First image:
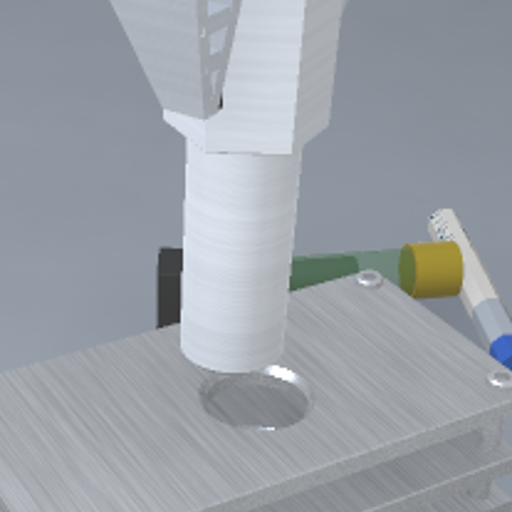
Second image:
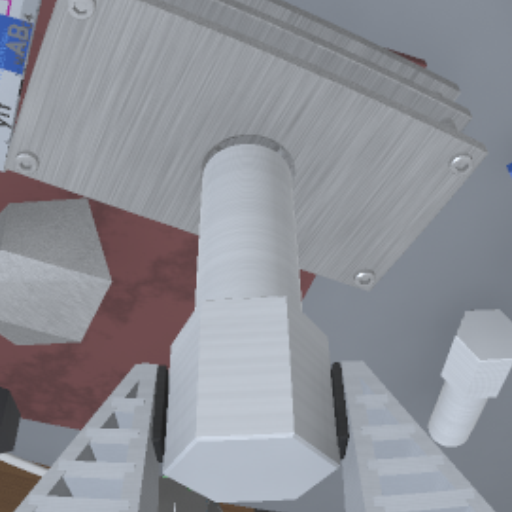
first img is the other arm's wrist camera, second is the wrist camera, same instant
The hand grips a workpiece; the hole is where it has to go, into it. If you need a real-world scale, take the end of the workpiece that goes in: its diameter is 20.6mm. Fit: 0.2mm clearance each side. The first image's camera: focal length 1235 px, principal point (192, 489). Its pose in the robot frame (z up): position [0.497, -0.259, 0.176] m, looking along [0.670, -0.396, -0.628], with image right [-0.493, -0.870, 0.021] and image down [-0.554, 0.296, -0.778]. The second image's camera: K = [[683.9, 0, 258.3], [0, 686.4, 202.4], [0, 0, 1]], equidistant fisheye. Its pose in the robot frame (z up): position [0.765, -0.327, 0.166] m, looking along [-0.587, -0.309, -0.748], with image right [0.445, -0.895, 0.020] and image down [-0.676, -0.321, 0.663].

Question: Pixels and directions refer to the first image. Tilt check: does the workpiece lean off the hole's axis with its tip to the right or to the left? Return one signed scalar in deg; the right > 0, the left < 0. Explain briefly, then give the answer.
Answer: Tip at (231, 352)
50 mm back along its center line: (246, 110)
If it were straight, that would be at (242, 109)
The difference has a component of 4.4 px to the right
At about 5.73 px/mm, that's 4.4 / 5.73 = 0.8 mm
Its back end leans asin(0.8 / 50) = 1° that way, so its tip points to the left
Answer: -1
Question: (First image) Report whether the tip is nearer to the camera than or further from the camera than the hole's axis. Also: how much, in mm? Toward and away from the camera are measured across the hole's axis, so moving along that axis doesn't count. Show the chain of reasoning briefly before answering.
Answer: The first image: tip at (231, 352), hole at (256, 396)
The second image: tip at (246, 173), hole at (248, 173)
Let g be the gap along the axis, d the offset away from the first image's camera, and s the offset to the right in the first image
s ≈ -5.7 mm
In the first image it looks 8.3 mm out along the axis: 0.82 g + 0.57 d + 0.01 s = 8.3
In the second image it looks -0.3 mm across the axis (right is positive): 0.86 d + 0.51 s = -0.3
Solving: g = 8.1 mm, d = 3.0 mm
Answer: 3.0 mm further
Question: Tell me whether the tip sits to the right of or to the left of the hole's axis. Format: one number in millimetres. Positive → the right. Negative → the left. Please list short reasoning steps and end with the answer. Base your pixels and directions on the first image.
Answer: Tip at (231, 352), hole at (256, 396)
Gap along the axis ≈ 8.1 mm
Pushed straight in, it lands at (229, 386)
Its miss has a component of 27.9 px to the left
Scale that way ≈ 4.92 px/mm
Offset = 27.9 / 4.92 = 5.7 mm
Answer: -5.7
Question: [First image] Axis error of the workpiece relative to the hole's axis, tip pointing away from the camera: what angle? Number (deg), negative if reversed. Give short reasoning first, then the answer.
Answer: Tip at (231, 352)
50 mm back along its center line: (246, 110)
If it were straight, that would be at (242, 109)
The difference has a component of 1.0 px nearer to the camera
At about 2.24 px/mm, that's 1.0 / 2.24 = 0.4 mm
Its back end leans asin(0.4 / 50) = 0° that way
Answer: 0
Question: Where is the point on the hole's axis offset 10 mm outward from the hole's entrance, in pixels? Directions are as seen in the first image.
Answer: (259, 353)
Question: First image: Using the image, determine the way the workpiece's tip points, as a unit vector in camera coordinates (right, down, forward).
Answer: [-0.04, 0.77, 0.64]
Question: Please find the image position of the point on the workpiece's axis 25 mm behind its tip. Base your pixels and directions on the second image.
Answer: (247, 251)
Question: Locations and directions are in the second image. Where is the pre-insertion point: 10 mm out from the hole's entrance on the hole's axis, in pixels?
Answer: (248, 199)
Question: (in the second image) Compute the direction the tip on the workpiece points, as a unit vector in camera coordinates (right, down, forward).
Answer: [-0.02, -0.68, 0.74]
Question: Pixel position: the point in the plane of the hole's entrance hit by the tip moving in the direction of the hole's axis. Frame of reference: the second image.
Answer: (246, 152)
